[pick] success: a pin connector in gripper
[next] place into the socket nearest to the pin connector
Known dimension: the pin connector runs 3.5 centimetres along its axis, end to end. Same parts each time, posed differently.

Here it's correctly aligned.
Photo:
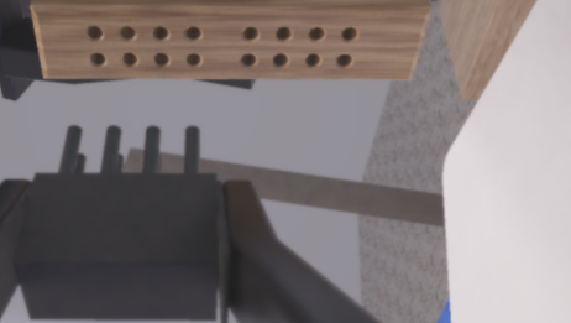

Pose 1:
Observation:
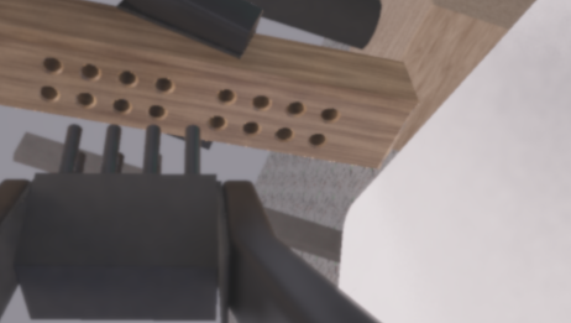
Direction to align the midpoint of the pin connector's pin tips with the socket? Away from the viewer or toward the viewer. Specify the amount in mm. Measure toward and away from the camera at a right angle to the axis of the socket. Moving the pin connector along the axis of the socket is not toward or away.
3 mm toward

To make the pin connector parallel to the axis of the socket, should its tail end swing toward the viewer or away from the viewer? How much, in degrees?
1° toward

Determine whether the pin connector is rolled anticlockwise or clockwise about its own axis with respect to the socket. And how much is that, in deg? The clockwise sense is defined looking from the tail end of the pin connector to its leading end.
13° anticlockwise

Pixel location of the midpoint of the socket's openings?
(105, 90)

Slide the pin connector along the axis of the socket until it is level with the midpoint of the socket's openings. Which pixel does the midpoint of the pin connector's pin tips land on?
(138, 105)

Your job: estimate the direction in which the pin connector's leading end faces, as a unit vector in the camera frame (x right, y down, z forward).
[0.01, -0.67, 0.74]

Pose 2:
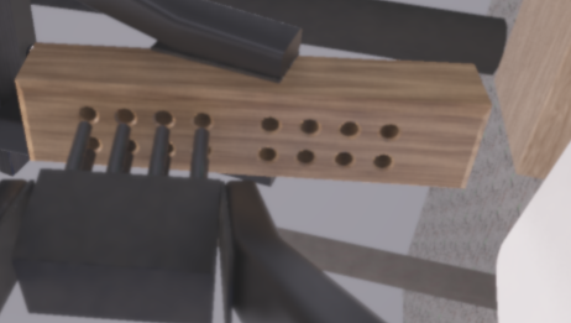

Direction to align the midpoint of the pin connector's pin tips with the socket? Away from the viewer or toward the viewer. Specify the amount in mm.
0 mm

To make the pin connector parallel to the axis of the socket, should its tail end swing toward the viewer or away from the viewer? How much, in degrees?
6° toward

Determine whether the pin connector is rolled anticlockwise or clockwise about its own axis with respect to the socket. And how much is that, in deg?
0°

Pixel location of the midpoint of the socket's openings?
(145, 133)

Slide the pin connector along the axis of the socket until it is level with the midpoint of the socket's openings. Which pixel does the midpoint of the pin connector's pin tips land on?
(146, 134)

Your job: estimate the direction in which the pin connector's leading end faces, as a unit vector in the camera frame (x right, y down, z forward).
[0.09, -0.67, 0.74]

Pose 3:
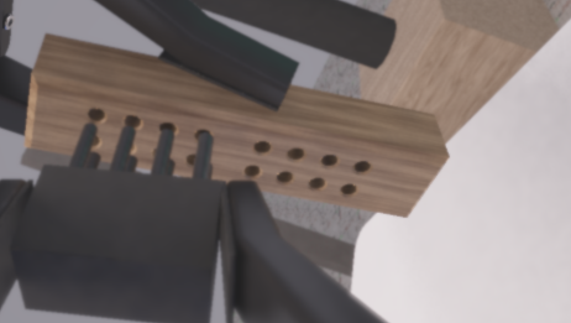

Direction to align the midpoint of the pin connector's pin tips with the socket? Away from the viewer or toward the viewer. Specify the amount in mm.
6 mm away

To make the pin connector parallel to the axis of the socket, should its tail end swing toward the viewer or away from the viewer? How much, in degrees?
1° away

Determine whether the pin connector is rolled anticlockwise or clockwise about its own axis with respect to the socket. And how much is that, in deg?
13° anticlockwise

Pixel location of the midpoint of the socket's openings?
(146, 139)

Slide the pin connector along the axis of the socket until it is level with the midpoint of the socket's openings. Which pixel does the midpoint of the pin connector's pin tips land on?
(151, 119)

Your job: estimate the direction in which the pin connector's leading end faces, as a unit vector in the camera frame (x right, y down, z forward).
[0.12, -0.62, 0.78]

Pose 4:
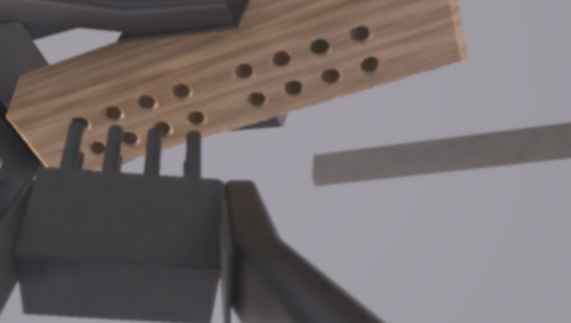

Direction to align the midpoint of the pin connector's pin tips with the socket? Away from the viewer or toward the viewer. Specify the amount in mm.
0 mm

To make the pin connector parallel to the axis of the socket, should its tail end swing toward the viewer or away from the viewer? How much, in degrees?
0°

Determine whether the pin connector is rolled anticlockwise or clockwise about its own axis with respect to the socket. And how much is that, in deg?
28° clockwise

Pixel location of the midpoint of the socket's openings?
(137, 121)

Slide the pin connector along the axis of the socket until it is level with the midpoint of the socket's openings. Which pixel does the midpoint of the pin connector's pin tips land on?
(137, 121)

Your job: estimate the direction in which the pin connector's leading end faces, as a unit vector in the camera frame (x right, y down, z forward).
[0.01, -0.64, 0.77]

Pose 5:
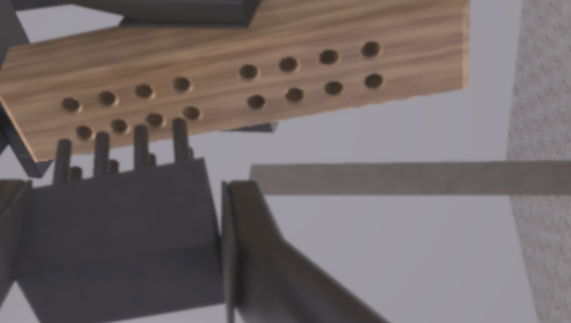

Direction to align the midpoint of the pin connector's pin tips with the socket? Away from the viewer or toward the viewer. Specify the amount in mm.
5 mm toward

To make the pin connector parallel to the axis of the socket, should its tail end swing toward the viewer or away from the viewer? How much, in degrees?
2° away

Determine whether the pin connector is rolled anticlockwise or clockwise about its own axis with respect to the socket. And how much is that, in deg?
4° clockwise

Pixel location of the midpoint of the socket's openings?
(131, 110)

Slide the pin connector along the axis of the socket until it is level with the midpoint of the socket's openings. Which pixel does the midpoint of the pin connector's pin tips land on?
(128, 129)

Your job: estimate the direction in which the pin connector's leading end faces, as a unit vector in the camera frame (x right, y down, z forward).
[-0.07, -0.62, 0.78]
